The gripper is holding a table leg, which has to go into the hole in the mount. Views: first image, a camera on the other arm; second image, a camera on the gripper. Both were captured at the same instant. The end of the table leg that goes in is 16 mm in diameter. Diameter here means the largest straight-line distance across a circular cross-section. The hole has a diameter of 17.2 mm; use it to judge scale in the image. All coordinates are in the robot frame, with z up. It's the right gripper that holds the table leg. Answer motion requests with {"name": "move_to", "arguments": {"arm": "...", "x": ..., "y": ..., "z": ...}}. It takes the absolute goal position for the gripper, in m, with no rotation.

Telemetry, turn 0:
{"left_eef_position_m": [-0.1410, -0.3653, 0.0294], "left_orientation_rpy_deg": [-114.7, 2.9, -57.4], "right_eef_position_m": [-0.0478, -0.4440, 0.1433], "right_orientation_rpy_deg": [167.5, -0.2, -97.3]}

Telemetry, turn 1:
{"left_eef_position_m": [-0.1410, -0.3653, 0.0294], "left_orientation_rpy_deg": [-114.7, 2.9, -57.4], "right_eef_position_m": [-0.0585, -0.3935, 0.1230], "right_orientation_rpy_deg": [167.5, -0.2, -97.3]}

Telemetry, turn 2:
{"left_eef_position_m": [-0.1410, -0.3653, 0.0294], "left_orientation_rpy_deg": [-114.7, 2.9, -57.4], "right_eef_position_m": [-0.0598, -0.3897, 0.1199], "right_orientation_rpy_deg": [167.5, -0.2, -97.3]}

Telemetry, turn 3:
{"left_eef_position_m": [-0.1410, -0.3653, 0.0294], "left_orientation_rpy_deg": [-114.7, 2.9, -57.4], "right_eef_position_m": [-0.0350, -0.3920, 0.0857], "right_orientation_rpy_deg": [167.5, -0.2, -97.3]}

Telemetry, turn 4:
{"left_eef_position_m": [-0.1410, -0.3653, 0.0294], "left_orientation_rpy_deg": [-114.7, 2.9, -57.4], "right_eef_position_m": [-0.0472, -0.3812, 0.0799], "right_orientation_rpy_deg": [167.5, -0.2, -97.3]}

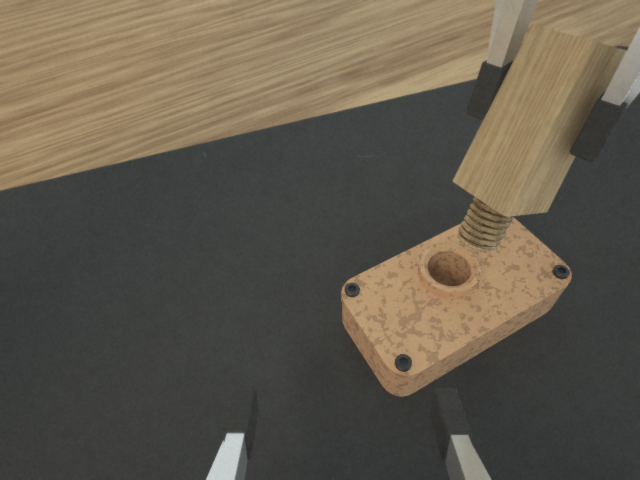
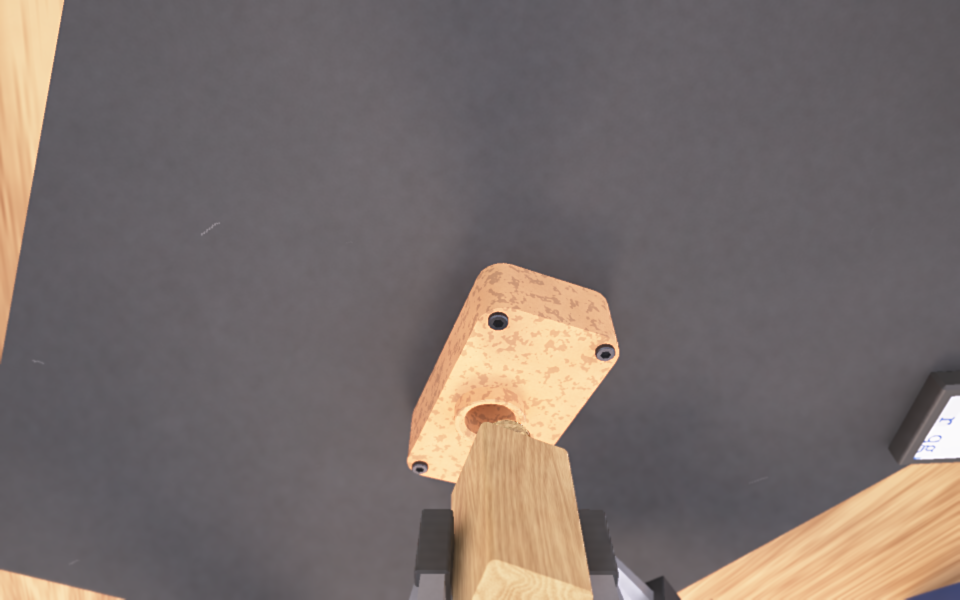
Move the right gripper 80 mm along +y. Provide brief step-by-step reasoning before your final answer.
Now at [-0.0472, -0.3812, 0.0799]
Move by [0.0000, 0.0800, 0.0000]
x: -0.0472 + 0.0000 = -0.0472
y: -0.3812 + 0.0800 = -0.3012
z: 0.0799 + 0.0000 = 0.0799
Final answer: {"name": "move_to", "arguments": {"arm": "right", "x": -0.0472, "y": -0.3012, "z": 0.0799}}
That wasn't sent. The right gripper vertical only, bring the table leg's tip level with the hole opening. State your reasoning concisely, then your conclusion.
Now at [-0.0472, -0.3812, 0.0799]
Move by [0.0000, 0.0000, -0.0125]
x: -0.0472 + 0.0000 = -0.0472
y: -0.3812 + 0.0000 = -0.3812
z: 0.0799 - 0.0125 = 0.0674
Final answer: {"name": "move_to", "arguments": {"arm": "right", "x": -0.0472, "y": -0.3812, "z": 0.0674}}
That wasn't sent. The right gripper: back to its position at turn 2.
{"name": "move_to", "arguments": {"arm": "right", "x": -0.0598, "y": -0.3897, "z": 0.1199}}
